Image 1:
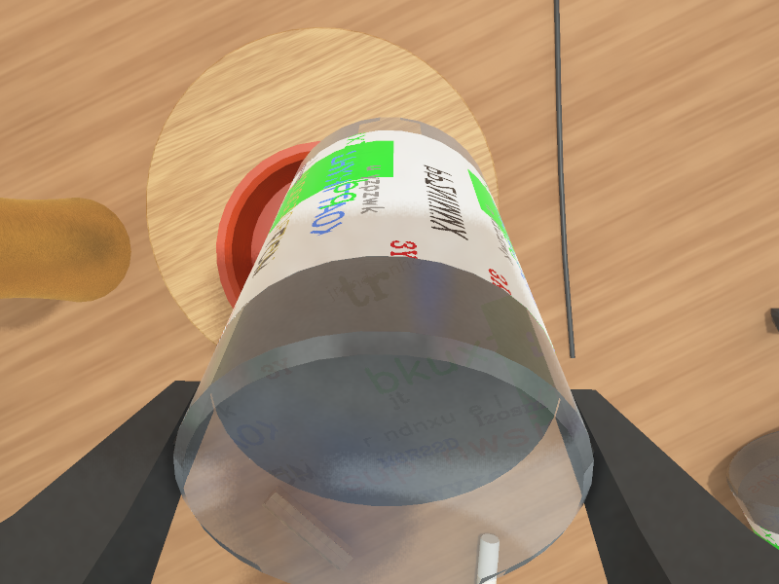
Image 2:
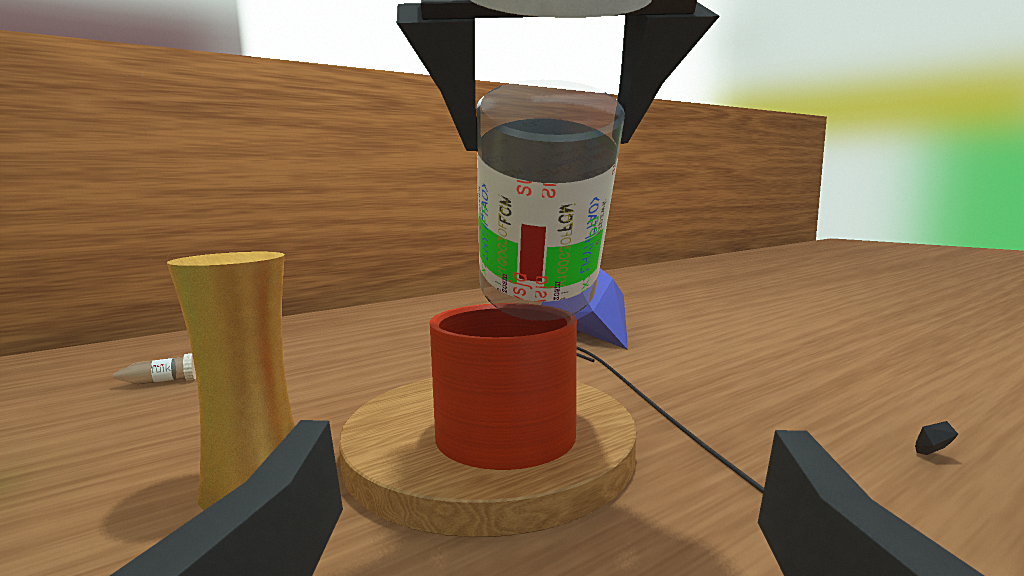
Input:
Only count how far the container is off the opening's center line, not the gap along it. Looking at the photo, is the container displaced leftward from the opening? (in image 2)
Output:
No
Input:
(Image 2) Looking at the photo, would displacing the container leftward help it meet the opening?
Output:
Yes
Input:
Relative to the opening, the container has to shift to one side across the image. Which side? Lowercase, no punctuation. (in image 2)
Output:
left
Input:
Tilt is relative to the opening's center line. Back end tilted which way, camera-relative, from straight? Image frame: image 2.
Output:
Toward the camera.
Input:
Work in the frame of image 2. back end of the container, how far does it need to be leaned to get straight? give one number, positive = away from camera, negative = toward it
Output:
+30°
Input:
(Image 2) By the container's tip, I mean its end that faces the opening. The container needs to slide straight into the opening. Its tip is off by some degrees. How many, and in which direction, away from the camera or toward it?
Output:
30 degrees, away from the camera.
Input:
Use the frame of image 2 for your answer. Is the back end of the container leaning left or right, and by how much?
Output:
Right, 3°
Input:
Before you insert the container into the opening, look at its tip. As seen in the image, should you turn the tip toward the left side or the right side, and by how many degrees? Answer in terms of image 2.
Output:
The right side, 3 degrees
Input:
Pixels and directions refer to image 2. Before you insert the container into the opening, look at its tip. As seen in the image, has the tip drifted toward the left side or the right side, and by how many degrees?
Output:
The left side, 3 degrees
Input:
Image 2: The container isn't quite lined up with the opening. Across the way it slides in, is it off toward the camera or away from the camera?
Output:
away
